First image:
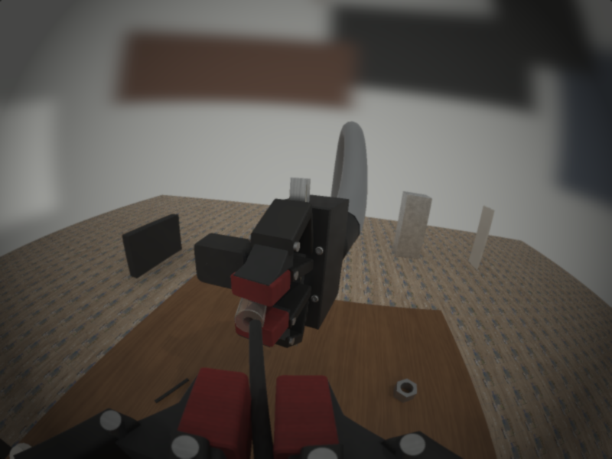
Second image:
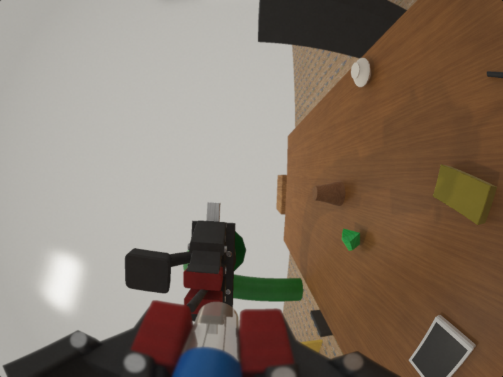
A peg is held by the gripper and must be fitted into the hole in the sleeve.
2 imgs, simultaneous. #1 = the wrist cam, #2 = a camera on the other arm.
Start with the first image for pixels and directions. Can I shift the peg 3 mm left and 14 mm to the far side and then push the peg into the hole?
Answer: No. Swing the peg's back end 7.7° left, pivoting on its tip. Then make that move, and slide it straight in.
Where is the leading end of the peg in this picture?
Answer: (255, 324)
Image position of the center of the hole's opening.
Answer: (248, 321)
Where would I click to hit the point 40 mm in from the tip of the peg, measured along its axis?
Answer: (261, 426)
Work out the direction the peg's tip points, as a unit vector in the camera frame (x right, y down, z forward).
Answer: [-0.19, -0.27, 0.94]
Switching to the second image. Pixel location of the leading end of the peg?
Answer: (190, 308)
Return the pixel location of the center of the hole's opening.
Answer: (218, 318)
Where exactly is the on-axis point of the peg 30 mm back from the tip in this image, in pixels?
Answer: (201, 293)
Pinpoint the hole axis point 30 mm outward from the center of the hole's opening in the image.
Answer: (223, 289)
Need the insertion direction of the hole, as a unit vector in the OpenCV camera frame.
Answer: [0.08, -0.17, -0.98]
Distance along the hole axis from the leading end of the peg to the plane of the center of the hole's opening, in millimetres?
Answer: 18 mm
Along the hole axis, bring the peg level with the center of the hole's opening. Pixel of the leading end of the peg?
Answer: (179, 328)
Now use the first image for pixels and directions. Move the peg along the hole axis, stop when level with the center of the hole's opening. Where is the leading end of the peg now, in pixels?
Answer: (260, 297)
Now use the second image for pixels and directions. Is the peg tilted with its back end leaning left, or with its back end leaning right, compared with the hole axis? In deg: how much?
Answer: right, 2.5°
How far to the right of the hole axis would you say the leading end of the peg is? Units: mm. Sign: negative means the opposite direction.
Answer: -11
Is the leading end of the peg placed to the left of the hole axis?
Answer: yes
